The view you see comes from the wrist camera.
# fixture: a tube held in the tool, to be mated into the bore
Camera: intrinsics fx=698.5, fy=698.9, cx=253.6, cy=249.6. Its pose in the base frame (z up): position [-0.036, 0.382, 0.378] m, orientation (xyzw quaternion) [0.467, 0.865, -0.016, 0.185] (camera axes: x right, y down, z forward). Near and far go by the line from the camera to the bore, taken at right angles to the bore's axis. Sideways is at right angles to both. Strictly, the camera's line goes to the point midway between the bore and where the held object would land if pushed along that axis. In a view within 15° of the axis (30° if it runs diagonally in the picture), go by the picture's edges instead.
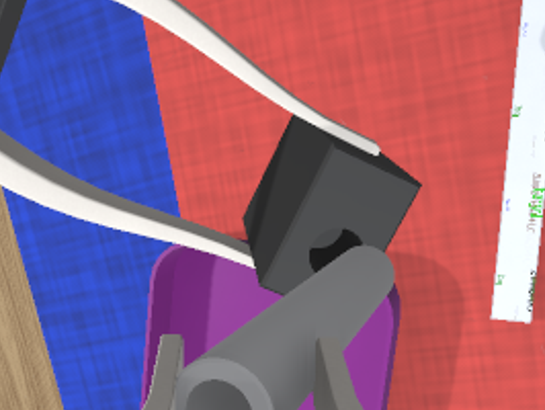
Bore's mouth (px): (336,255)
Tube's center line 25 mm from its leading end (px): (341,297)
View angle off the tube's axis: 16 degrees
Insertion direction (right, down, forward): [-0.09, -0.34, 0.94]
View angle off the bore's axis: 23 degrees
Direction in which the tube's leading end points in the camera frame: [0.35, -0.16, 0.92]
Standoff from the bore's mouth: 13 mm
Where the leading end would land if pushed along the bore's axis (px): (353,256)

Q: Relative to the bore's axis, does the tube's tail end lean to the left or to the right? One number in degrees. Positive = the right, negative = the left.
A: -16

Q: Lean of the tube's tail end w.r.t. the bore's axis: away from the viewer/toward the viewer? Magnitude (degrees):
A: Toward, 22 degrees

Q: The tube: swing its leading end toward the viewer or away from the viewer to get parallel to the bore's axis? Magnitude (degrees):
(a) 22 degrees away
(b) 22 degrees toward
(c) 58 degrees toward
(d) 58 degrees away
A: b

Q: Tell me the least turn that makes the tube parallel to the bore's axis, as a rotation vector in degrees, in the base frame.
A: [-27, -5, 1]

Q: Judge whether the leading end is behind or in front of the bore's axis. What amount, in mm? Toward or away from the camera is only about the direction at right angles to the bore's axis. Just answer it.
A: Behind, 3 mm

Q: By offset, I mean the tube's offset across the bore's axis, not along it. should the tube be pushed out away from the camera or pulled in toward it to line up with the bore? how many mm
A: pulled in toward the camera, 3 mm

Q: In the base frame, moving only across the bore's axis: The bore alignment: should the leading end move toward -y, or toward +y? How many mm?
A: -y, 4 mm

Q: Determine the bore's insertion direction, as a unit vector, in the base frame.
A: [0.06, -0.45, -0.89]

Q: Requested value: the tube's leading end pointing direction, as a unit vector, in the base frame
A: [-0.02, 0.00, -1.00]

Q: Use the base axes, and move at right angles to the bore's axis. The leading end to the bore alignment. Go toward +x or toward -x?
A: +x
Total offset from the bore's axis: 4 mm
